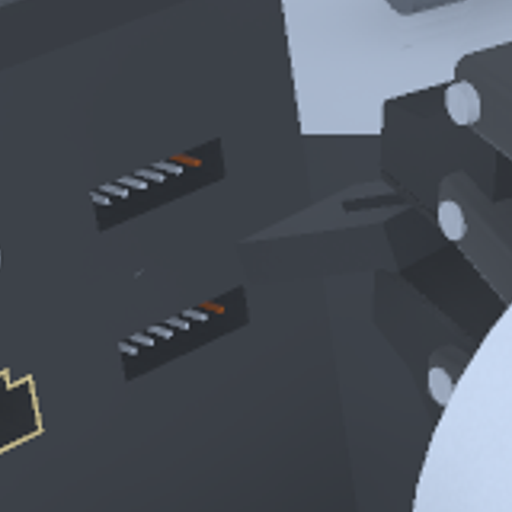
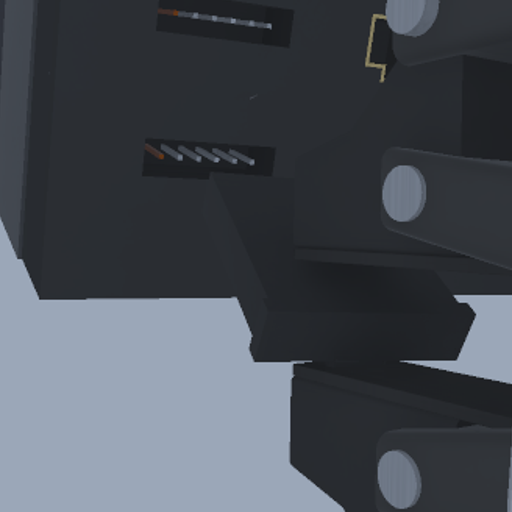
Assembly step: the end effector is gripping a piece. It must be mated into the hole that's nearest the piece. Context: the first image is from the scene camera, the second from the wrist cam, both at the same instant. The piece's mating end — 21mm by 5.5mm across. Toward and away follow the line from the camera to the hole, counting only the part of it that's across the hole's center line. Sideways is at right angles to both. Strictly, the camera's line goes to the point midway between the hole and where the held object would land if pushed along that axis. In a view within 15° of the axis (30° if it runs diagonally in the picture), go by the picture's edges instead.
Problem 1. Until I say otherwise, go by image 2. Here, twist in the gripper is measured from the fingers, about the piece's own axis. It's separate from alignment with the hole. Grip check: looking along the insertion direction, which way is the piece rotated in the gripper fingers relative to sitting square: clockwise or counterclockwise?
Clockwise
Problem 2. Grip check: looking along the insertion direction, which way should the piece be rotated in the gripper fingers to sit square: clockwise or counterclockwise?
Counterclockwise
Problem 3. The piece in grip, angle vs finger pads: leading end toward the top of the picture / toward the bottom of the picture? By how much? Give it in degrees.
31 degrees up
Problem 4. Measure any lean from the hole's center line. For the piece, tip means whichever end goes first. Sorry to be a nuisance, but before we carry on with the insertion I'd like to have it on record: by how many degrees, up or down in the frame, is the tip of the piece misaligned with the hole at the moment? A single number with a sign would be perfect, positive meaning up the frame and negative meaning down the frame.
+17°
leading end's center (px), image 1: [301, 234]
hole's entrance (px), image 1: [160, 184]
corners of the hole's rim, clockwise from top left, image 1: [91, 191], [219, 136], [226, 177], [98, 232]
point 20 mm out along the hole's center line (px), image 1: [261, 214]
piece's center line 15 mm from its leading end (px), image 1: [381, 223]
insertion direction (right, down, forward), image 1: [-0.75, -0.22, 0.62]
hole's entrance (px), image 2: [211, 161]
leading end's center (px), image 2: [286, 196]
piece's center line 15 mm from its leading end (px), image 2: [325, 263]
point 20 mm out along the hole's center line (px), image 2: [260, 190]
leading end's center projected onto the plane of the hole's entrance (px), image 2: [213, 155]
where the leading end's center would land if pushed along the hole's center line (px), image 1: [159, 191]
